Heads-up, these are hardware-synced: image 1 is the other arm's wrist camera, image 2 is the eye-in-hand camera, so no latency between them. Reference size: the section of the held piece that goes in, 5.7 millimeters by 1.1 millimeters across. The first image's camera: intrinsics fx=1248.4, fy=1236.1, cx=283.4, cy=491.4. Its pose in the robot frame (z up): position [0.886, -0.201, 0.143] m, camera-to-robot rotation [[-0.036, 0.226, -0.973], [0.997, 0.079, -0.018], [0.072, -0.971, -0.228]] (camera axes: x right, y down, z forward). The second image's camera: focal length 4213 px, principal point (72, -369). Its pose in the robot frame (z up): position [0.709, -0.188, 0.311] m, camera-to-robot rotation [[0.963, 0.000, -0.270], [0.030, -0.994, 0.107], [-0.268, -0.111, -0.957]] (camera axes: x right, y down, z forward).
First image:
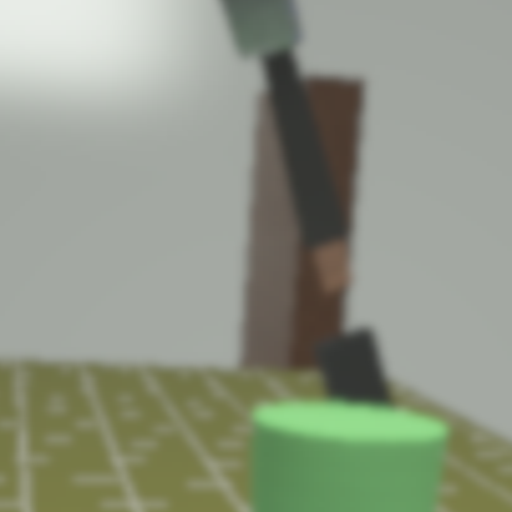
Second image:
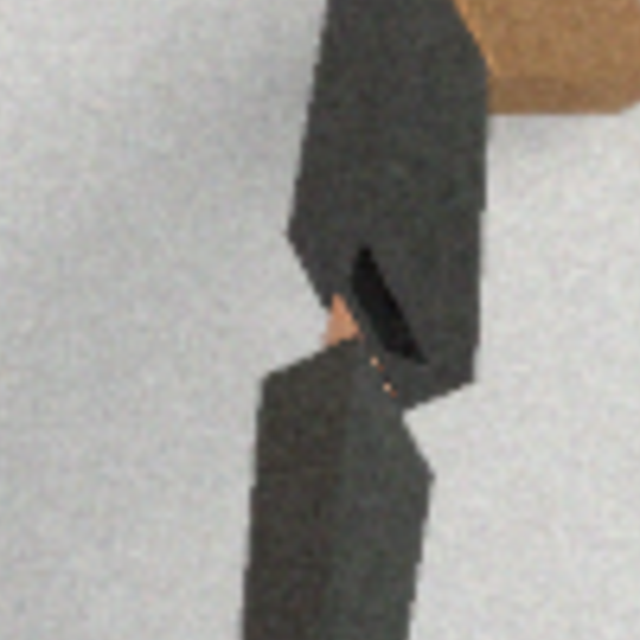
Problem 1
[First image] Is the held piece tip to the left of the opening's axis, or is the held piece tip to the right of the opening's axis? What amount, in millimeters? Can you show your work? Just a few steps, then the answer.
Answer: Tip at (338, 288), opening at (343, 336)
Gap along the axis ≈ 8.3 mm
Pushed straight in, it lands at (350, 333)
Its miss has a component of 8.2 px to the right
Scale that way ≈ 5.83 px/mm
Offset = 8.2 / 5.83 = 1.4 mm
So: 1.4 mm right
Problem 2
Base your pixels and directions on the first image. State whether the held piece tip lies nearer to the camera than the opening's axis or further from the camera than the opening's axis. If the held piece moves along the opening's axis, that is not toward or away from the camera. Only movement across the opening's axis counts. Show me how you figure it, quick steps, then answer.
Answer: The first image: tip at (338, 288), opening at (343, 336)
The second image: tip at (356, 351), opening at (381, 309)
Let g be the gap along the axis, d the offset away from the first image's camera, and s the offset to the right in the first image
s ≈ 1.4 mm
In the first image it looks 8.2 mm out along the axis: 0.97 g + 0.25 d = 8.2
In the second image it looks -0.9 mm across the axis (right is positive): -0.99 d - 0.16 s = -0.9
Solving: g = 8.3 mm, d = 0.7 mm
So: further
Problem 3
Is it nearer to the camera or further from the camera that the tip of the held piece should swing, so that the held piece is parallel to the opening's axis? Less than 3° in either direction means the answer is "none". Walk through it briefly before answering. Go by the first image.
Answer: If it were straight, the held piece would be seen about 77° from end-on
It's seen about 77° from end-on
Its back end leans 77 - 77 = 0°
So: none
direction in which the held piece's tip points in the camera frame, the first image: [0.27, 0.90, 0.36]
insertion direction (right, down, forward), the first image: [0.27, 0.90, 0.36]
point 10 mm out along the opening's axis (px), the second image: (371, 397)
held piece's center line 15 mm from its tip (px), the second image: (338, 496)
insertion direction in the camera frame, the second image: [0.11, -0.22, 0.97]
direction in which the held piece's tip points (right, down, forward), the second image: [0.11, -0.22, 0.97]
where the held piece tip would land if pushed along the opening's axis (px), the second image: (364, 280)
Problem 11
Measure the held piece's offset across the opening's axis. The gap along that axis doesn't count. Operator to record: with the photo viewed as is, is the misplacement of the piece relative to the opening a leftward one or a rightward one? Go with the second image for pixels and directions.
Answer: Leftward
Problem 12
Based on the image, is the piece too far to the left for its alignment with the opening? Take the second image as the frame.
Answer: Yes
